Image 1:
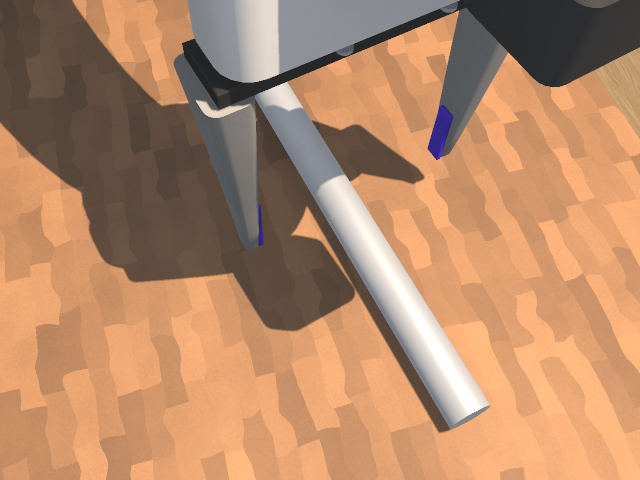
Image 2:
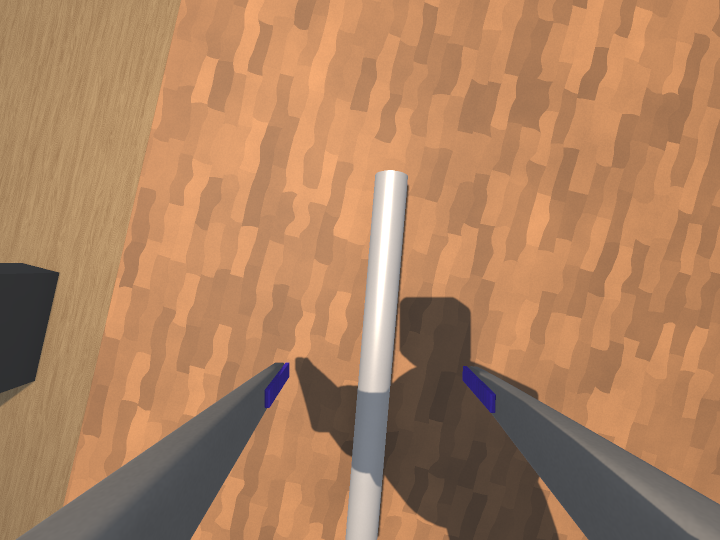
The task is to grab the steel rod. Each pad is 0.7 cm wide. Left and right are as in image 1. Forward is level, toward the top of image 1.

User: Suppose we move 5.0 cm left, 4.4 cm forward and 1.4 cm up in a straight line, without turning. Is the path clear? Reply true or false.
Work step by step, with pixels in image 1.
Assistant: Path of the gripper's tip: (349, 194) to (230, 84)
Height above the table: 2.1 cm to 3.6 cm
Nothing is in the way.
Answer: true
